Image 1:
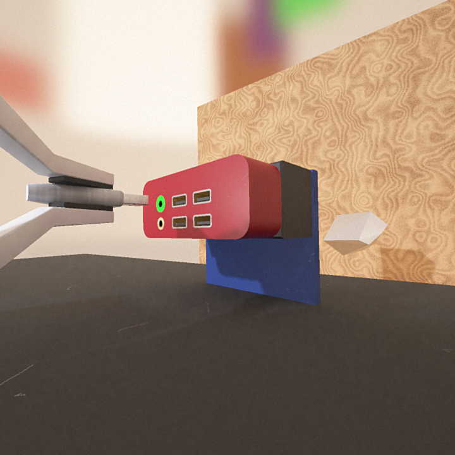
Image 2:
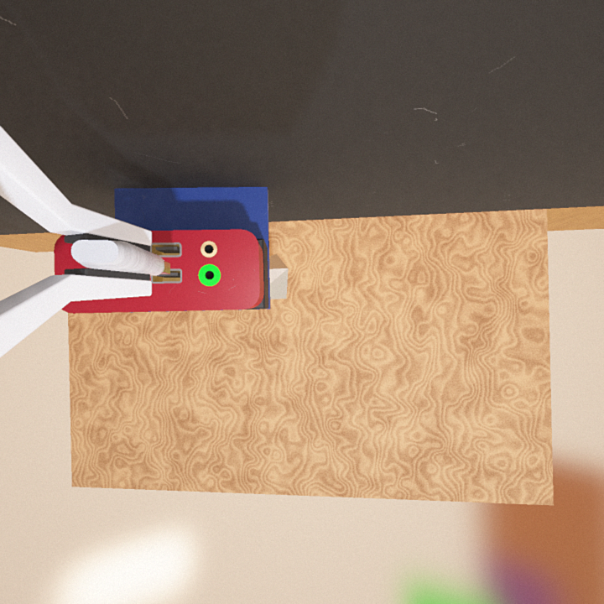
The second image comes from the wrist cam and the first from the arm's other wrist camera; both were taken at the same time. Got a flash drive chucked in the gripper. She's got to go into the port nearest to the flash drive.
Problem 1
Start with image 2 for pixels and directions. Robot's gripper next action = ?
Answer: Tilt the flash drive's back end 4 deg to the far side, pivoting on its tip. Move the flash drive 2 mm toward the bottom of the picture and 2 mm to the far side. Then slide it straight in.
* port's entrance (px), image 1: (179, 200)
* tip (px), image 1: (143, 201)
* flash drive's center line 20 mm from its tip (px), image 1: (100, 198)
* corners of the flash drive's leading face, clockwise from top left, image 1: (138, 197), (148, 195), (148, 204), (138, 206)
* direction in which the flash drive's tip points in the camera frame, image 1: [0.75, 0.00, 0.66]
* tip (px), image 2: (154, 268)
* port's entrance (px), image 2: (166, 276)
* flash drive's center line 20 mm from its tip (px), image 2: (134, 262)
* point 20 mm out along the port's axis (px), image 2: (147, 272)
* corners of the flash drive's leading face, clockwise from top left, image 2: (138, 262), (170, 263), (170, 274), (138, 274)
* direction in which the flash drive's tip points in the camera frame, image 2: [-0.10, 0.00, 0.99]
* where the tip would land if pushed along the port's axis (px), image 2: (172, 272)
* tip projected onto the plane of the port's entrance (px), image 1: (176, 203)

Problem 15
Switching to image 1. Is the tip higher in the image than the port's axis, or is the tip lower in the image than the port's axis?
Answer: lower

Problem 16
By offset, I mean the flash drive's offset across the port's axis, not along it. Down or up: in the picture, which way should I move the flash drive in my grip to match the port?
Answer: up
